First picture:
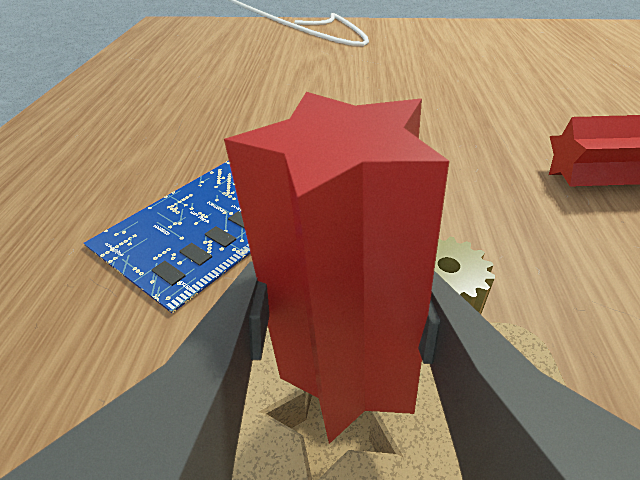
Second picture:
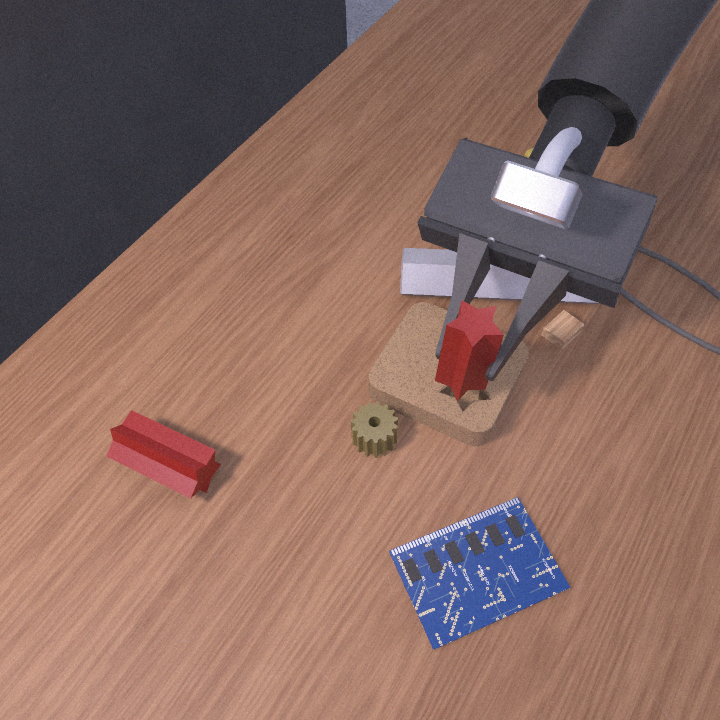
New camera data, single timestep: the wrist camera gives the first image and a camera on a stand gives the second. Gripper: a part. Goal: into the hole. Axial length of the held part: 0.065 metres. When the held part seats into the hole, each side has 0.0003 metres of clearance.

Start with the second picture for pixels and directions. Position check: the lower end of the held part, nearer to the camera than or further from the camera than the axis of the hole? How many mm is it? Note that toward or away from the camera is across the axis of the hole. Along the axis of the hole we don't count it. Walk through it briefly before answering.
The second picture: leading end at x=460, y=378, hole at x=466, y=387
The first picture: leading end at x=350, y=376, hole at x=334, y=411
Let g be the gap along the axis, d the offset away from the second picture's camera, and s the offset to the right in the second picture
s ≈ -4.4 mm
In the second picture it looks 5.5 mm out along the axis: 0.54 g + 0.84 d + 0.01 s = 5.5
In the first picture it looks 8.2 mm out along the axis: 0.45 g - 0.85 d - 0.29 s = 8.2
Solving: g = 12.6 mm, d = -1.5 mm
Answer: 1.5 mm nearer

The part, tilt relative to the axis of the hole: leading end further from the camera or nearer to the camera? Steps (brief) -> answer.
If it were straight, the part would be seen about 33° from end-on
It's seen about 31° from end-on
Its top leans 33 - 31 = 2° nearer to the camera, so its leading end points further from the camera
Answer: Further

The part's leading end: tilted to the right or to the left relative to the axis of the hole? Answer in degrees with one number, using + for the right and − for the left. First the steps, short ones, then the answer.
Leading end at x=460, y=378
50 mm back along its center line: x=472, y=336
If it were straight, that would be at x=468, y=333
The difference has a component of 4.1 px to the right
At about 1.69 px/mm, that's 4.1 / 1.69 = 2.4 mm
Its top leans asin(2.4 / 50) = 3° that way, so its leading end points to the left
Answer: -3

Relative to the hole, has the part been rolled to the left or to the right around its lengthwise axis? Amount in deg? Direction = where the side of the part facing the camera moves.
1° left

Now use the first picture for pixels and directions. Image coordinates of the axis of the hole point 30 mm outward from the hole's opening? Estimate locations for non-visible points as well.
x=336, y=344

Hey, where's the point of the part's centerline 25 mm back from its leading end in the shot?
x=347, y=309

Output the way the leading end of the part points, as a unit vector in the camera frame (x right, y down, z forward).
[0.07, 0.76, 0.64]

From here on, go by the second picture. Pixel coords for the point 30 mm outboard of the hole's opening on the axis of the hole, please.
x=470, y=362

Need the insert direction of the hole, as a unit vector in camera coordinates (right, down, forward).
[0.02, 0.56, 0.83]

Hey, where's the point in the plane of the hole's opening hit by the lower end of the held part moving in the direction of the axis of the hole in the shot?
x=459, y=388

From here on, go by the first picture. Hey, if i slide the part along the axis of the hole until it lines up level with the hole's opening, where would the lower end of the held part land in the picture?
x=348, y=401

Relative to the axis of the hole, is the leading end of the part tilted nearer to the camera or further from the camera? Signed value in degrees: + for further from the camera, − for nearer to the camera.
-1

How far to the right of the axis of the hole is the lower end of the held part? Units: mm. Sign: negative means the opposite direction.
3.6

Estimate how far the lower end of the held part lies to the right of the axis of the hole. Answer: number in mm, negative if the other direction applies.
3.6

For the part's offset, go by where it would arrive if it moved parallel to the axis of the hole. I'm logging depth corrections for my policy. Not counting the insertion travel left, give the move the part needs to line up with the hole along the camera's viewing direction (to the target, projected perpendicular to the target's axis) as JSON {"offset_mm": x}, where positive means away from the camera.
{"offset_mm": -2.9}

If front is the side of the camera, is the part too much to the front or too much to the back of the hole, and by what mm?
Too much to the back, 2.9 mm.
